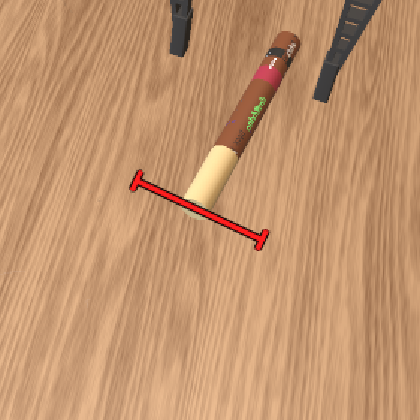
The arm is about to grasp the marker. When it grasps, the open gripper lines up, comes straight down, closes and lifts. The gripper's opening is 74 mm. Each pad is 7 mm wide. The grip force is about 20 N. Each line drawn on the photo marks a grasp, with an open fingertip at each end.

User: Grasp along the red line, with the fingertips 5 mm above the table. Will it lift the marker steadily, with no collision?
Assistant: Yes
